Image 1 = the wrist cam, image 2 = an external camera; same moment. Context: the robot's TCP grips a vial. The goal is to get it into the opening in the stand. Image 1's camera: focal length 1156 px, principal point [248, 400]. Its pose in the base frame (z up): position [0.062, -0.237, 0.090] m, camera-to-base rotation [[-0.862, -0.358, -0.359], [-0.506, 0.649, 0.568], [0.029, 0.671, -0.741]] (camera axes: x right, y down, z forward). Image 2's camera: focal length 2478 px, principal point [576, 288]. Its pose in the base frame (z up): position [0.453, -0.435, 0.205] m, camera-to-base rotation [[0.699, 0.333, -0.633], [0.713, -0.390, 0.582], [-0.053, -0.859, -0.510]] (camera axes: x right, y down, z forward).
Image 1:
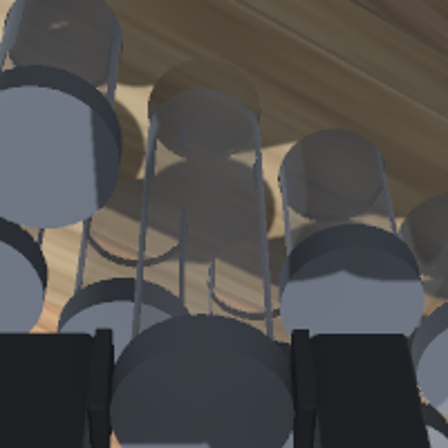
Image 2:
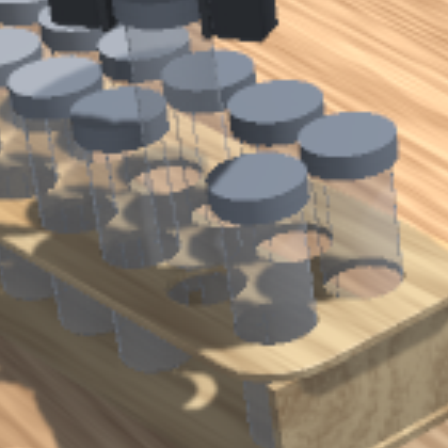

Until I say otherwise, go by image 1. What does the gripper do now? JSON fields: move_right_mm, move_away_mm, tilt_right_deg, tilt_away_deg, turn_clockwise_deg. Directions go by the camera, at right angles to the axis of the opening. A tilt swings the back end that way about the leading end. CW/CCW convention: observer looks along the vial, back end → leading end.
{"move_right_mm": 0.0, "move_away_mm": 0.1, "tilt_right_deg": 0, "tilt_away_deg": 0, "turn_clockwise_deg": 0}
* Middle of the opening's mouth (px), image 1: [204, 111]
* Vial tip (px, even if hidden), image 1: [204, 137]
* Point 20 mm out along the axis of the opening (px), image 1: [204, 171]
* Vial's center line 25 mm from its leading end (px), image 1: [203, 219]
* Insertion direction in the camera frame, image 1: [-0.03, -0.67, 0.74]
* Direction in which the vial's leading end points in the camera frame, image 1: [-0.03, -0.67, 0.74]
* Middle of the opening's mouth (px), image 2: [206, 284]
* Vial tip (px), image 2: [201, 251]
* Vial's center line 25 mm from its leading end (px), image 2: [187, 159]
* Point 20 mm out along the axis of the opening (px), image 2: [195, 211]
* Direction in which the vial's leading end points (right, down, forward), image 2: [0.05, 0.86, 0.51]
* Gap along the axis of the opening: 9.1 mm
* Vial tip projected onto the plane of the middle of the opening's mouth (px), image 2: [206, 284]
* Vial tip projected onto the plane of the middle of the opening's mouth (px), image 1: [204, 111]
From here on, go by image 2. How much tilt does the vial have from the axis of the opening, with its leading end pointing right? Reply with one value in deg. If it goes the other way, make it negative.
0
